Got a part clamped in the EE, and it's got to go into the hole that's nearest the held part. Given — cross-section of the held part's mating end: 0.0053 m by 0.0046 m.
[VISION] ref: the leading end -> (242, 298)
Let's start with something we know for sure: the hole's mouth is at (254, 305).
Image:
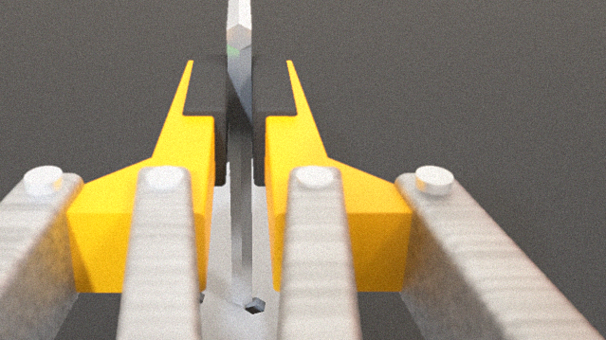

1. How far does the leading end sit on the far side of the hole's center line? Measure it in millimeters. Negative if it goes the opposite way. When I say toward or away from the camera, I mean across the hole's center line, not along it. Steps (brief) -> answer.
Leading end at (242, 298), hole at (254, 305)
Gap along the axis ≈ 1.1 mm
Pushed straight in, it lands at (242, 302)
Its miss has a component of 3.3 px away from the camera
Scale that way ≈ 3.15 px/mm
Offset = 3.3 / 3.15 = 1.0 mm
=> 1.0

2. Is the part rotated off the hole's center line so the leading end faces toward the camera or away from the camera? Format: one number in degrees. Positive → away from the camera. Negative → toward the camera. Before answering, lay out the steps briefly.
Leading end at (242, 298)
50 mm back along its center line: (240, 104)
If it were straight, that would be at (241, 106)
The difference has a component of 2.1 px away from the camera
At about 2.16 px/mm, that's 2.1 / 2.16 = 1.0 mm
Its top leans asin(1.0 / 50) = 1° that way, so its leading end points toward the camera
=> -1

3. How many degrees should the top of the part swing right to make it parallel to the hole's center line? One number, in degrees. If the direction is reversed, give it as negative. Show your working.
Leading end at (242, 298)
50 mm back along its center line: (240, 104)
If it were straight, that would be at (241, 106)
The difference has a component of 1.9 px left
At about 4.99 px/mm, that's 1.9 / 4.99 = 0.4 mm
Its top leans asin(0.4 / 50) = 0° that way
=> 0

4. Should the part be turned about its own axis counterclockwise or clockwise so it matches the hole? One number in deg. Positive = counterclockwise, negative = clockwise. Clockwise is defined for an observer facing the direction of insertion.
-10

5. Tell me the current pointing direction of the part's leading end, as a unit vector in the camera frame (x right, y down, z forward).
[0.01, 0.92, 0.39]

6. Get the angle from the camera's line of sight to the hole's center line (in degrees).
46°

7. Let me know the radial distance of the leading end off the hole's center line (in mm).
3.0 mm
